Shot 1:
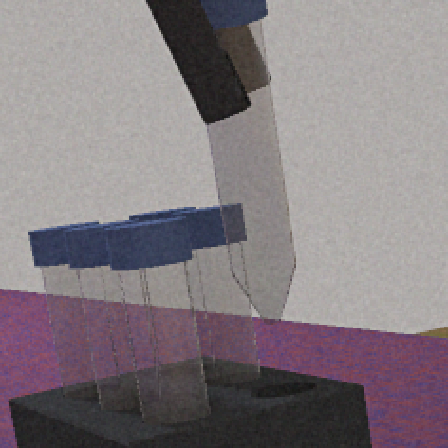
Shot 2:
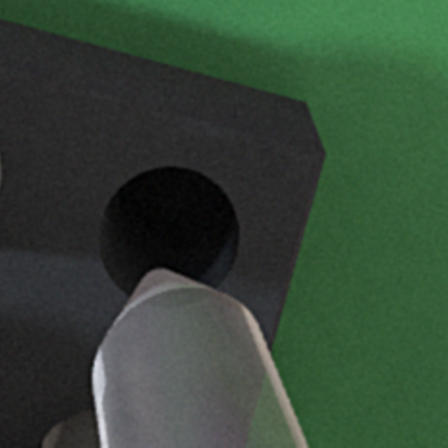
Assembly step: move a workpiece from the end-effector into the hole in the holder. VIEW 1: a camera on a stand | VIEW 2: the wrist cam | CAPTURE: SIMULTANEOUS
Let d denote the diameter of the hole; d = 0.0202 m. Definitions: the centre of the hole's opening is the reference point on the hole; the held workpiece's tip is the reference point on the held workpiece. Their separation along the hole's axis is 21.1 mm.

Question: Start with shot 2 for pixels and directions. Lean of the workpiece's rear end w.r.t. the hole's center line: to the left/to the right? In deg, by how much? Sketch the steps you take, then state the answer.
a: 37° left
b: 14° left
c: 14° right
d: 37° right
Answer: Tip at [158, 286]
20 mm back along its center line: [184, 382]
If it were straight, that would be at [145, 347]
The difference has a component of 45.0 px to the right
At about 9.27 px/mm, that's 45.0 / 9.27 = 4.9 mm
Its rear end leans asin(4.9 / 20) = 14° that way, so its tip points to the left
So: c
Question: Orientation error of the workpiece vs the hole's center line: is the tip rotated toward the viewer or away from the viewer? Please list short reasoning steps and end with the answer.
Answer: Tip at [158, 286]
20 mm back along its center line: [184, 382]
If it were straight, that would be at [145, 347]
The difference has a component of 30.8 px away from the viewer
At about 9.47 px/mm, that's 30.8 / 9.47 = 3.3 mm
Its rear end leans asin(3.3 / 20) = 9° that way, so its tip points toward the viewer
So: Toward
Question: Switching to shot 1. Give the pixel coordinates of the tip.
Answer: [272, 321]
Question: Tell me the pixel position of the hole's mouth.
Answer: [283, 389]
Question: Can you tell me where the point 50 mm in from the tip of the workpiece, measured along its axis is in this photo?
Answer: [246, 159]
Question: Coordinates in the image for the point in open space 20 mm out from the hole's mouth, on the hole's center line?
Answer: [273, 324]
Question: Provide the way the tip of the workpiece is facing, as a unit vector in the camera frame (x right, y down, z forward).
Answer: [0.12, 0.87, 0.47]
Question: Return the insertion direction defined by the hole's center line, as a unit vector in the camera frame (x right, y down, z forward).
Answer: [0.13, 0.97, 0.20]
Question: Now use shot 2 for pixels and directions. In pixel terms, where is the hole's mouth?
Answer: [169, 237]
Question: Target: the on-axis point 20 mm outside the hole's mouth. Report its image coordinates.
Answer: [160, 282]
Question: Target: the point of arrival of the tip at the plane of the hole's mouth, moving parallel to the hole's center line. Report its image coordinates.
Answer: [168, 238]
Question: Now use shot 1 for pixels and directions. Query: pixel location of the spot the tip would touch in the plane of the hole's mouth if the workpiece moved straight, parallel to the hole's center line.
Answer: [282, 389]
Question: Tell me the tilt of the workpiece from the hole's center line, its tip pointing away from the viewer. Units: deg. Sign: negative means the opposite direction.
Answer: 17
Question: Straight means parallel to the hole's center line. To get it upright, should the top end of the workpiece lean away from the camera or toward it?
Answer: away
